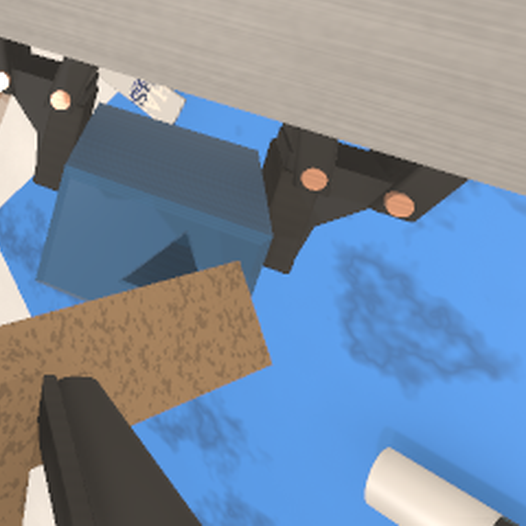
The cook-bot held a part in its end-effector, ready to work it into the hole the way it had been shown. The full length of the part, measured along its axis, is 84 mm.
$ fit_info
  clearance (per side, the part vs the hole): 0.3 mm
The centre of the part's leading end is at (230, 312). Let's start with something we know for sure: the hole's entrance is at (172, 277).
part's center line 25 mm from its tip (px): (140, 342)
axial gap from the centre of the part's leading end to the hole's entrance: 16 mm
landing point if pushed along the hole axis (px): (228, 268)

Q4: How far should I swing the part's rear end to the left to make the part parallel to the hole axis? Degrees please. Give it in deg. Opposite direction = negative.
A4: -33

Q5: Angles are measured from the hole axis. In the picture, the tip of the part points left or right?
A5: right

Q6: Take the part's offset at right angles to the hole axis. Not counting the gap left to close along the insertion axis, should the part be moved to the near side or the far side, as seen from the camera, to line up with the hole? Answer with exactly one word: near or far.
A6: far

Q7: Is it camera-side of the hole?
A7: Yes.

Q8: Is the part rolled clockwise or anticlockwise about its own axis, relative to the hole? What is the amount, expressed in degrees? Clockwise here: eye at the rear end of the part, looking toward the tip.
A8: 9 deg anticlockwise

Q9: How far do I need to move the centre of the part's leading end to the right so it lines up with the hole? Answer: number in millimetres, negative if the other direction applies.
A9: -10

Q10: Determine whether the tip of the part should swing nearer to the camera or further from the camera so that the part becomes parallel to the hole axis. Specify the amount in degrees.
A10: 11 deg nearer

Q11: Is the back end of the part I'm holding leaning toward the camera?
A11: Yes.
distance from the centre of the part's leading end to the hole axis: 11 mm
